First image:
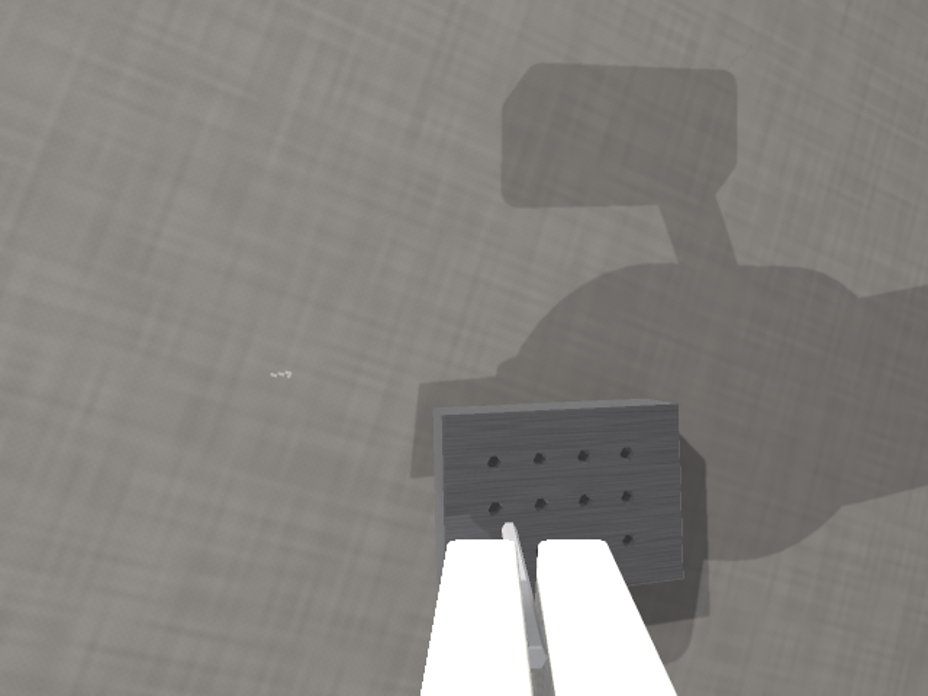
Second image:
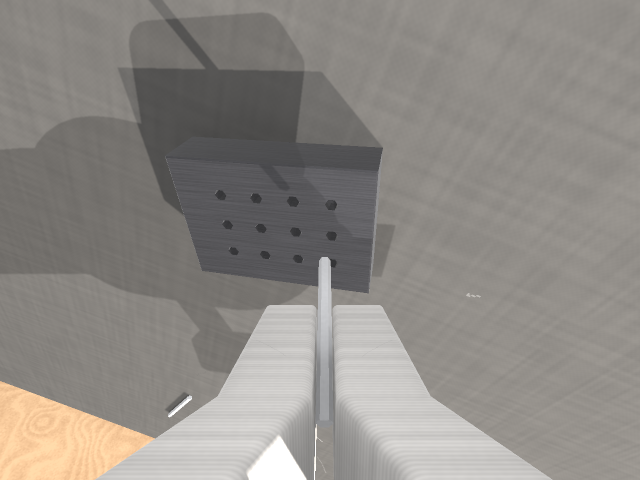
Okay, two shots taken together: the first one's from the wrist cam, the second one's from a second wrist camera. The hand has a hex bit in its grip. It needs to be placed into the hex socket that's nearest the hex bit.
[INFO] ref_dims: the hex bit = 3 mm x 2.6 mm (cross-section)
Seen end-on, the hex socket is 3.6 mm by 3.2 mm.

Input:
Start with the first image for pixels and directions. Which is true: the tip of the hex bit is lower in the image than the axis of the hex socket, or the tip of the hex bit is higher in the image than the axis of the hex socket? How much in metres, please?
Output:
Lower, 0.0004 m

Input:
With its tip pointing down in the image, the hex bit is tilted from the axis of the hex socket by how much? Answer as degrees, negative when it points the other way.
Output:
-1

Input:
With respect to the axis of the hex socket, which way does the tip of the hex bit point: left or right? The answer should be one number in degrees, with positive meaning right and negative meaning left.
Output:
+12

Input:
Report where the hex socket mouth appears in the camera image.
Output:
[496, 509]

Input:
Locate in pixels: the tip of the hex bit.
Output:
[509, 529]

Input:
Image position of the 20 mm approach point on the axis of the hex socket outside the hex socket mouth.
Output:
[524, 543]

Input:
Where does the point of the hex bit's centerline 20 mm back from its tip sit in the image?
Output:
[518, 575]

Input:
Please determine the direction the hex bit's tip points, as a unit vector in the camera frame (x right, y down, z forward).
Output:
[0.00, 0.01, 1.00]

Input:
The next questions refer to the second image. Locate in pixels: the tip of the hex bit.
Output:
[324, 260]

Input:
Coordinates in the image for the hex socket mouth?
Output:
[331, 236]

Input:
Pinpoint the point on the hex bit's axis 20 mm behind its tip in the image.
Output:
[324, 321]

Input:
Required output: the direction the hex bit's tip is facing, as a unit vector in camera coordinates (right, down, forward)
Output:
[0.00, -0.59, 0.81]

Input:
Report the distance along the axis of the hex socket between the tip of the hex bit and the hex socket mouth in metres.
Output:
0.0113 m

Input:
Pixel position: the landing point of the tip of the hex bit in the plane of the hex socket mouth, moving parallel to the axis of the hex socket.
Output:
[333, 235]

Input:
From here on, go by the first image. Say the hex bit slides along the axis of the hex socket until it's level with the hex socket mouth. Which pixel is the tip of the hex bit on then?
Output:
[494, 511]

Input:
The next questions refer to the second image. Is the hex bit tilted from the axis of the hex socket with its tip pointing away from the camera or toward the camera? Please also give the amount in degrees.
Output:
Away, 4°

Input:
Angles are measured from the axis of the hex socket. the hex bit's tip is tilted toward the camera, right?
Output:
no
